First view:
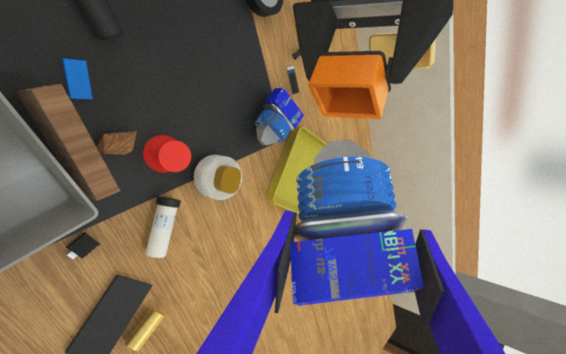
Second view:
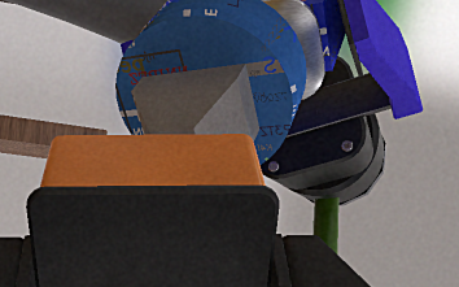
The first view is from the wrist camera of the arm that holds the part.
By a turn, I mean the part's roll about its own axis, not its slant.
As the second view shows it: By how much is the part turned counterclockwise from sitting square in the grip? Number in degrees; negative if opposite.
-7
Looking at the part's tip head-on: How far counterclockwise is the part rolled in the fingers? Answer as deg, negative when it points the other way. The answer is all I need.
-7
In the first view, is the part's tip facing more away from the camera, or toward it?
Away
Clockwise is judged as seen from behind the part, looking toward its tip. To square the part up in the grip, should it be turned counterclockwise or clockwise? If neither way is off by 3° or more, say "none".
Clockwise
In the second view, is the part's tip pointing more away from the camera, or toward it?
Toward
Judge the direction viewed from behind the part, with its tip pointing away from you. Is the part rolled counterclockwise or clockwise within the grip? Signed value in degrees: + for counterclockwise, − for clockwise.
+7
